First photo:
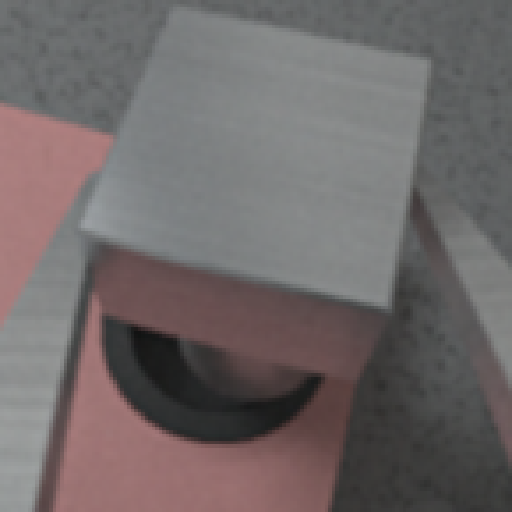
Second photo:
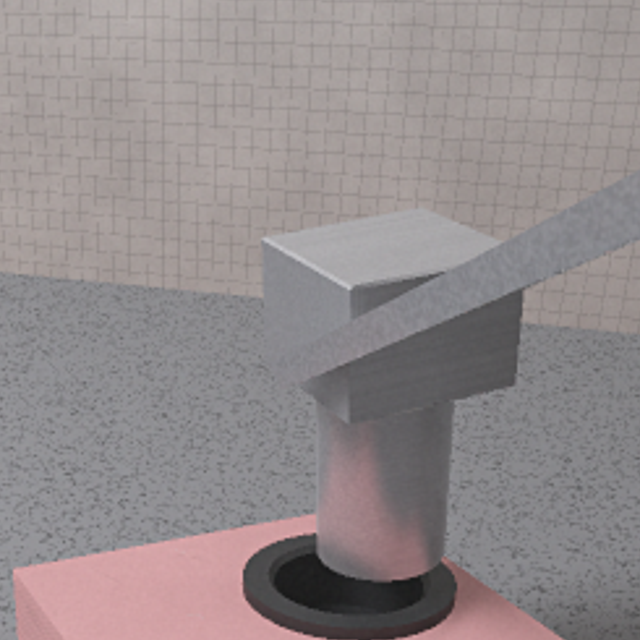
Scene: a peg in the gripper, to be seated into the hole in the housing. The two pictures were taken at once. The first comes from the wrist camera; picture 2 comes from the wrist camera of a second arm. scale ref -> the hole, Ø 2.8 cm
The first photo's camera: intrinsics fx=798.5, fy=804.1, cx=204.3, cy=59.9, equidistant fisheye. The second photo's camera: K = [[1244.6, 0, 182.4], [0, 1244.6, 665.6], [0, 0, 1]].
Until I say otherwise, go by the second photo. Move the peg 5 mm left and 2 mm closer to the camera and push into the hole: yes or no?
No. Tilt the peg's back end 3° right and 5° farther from the camera, pivoting on its tip. Then make that move, and push it straight in.
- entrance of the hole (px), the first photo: (218, 327)
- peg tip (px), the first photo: (253, 330)
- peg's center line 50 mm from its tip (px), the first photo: (267, 169)
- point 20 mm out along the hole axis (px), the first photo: (231, 278)
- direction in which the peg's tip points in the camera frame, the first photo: [0.02, 0.63, 0.77]
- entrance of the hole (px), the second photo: (349, 576)
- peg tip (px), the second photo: (380, 548)
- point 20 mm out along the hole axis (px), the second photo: (357, 476)
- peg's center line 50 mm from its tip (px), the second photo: (388, 280)
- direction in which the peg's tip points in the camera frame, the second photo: [0.06, 0.82, 0.57]
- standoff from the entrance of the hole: 5 mm
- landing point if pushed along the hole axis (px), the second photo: (377, 574)
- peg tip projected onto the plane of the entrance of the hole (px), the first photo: (249, 342)
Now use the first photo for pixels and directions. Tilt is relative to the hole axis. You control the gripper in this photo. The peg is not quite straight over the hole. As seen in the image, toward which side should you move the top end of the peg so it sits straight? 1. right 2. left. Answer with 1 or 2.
1
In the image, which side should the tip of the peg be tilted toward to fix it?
Left
